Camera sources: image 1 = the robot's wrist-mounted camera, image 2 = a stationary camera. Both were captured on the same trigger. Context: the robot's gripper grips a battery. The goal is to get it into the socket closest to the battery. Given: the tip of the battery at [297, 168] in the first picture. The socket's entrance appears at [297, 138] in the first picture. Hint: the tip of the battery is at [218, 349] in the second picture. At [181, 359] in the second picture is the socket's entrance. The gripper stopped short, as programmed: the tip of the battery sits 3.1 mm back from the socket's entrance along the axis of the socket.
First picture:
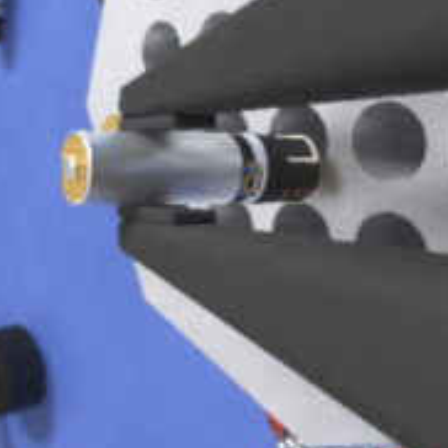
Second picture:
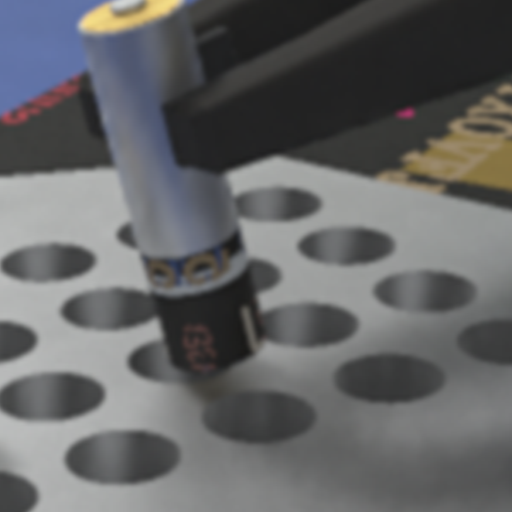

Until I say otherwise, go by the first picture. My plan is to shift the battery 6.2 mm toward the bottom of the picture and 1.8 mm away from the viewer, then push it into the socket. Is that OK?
No. That move goes the wrong way. Tilt the battery's tail end 7.7° toward the bottom of the picture and 9.5° toward the viewer, pivoting on its tip. Shift the battery 6.2 mm toward the top of the picture and 1.8 mm away from the viewer. Then guide it straight in.
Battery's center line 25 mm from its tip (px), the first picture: [190, 168]
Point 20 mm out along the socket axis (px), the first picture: [225, 149]
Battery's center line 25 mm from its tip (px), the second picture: [176, 187]
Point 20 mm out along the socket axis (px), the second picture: [177, 229]
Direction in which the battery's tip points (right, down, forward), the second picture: [0.27, 0.83, 0.49]
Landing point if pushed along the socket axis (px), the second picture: [218, 369]
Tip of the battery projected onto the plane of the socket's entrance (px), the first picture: [308, 166]
